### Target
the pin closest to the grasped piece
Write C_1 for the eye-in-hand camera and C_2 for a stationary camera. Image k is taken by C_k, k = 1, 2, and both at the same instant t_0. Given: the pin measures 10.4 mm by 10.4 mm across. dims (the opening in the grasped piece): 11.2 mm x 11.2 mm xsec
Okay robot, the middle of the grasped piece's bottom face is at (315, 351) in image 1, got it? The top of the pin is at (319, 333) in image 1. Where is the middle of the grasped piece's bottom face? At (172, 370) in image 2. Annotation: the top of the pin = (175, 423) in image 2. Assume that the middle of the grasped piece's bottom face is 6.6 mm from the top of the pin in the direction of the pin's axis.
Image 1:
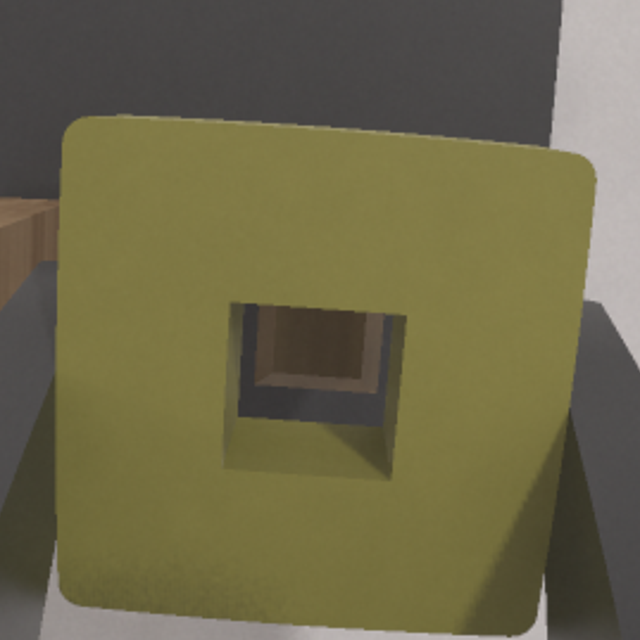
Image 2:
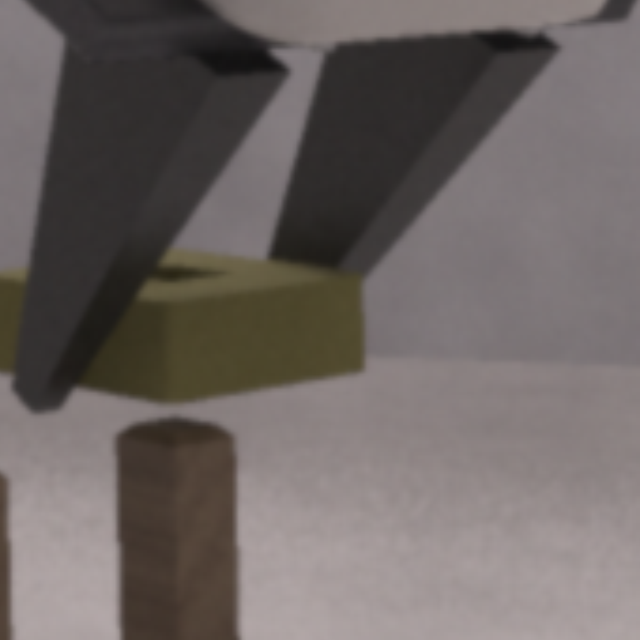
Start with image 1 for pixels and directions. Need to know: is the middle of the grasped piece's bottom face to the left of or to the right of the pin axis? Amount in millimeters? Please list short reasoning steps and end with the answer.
Leading end at (315, 351), pin at (319, 333)
Gap along the axis ≈ 6.6 mm
Pushed straight on, it lands at (316, 333)
Its miss has a component of 3.1 px to the left
Scale that way ≈ 12.24 px/mm
Offset = 3.1 / 12.24 = 0.3 mm
So: 0.3 mm left
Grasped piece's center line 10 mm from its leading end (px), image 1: (312, 385)
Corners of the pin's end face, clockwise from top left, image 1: (278, 285), (368, 292), (360, 379), (272, 372)
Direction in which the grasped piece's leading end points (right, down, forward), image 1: [-0.01, -0.25, 0.97]
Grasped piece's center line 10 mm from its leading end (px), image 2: (170, 290)
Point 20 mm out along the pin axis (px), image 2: (171, 262)
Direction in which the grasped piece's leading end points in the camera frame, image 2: [0.03, 1.00, 0.03]
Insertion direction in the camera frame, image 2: [0.03, 1.00, 0.03]
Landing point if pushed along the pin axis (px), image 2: (173, 424)
